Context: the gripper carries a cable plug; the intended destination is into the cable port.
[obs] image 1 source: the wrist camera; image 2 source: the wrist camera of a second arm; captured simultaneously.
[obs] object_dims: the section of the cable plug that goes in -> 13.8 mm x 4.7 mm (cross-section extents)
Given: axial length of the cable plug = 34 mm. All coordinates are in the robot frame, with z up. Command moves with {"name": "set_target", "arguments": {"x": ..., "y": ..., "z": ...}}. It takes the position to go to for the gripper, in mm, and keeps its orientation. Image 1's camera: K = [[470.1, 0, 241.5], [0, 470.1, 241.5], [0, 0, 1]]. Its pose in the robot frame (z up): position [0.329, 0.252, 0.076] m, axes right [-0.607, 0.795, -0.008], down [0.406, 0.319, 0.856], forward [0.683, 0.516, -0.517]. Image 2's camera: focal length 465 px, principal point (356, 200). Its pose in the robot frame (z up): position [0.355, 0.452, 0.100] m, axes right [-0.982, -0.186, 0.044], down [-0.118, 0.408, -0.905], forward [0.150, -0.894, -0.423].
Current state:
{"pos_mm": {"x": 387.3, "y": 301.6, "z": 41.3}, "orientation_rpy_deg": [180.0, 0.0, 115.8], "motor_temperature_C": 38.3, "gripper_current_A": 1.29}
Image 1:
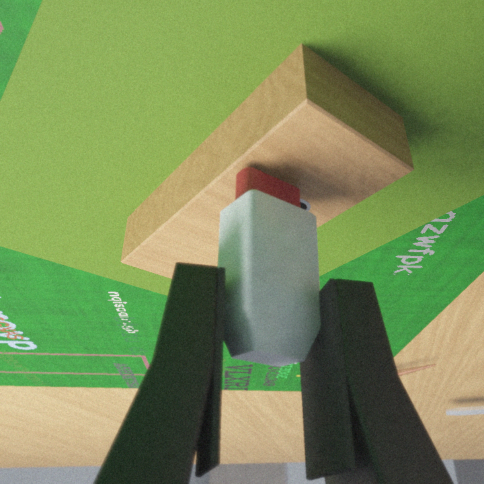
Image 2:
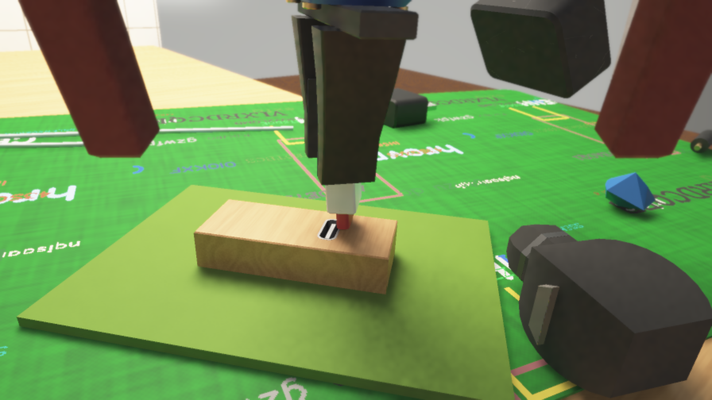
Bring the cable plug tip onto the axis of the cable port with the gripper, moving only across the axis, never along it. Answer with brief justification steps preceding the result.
Now at {"x": 387.3, "y": 301.6, "z": 41.3}
Move by {"x": 4.4, "y": 6.0, "z": 0.0}
x: 387.3 + 4.4 = 391.7
y: 301.6 + 6.0 = 307.6
z: 41.3 + 0.0 = 41.3
=> {"name": "set_target", "arguments": {"x": 391.7, "y": 307.6, "z": 41.3}}
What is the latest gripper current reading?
1.29 A
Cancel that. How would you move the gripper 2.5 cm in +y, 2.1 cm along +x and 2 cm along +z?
{"name": "set_target", "arguments": {"x": 408.3, "y": 326.6, "z": 61.3}}
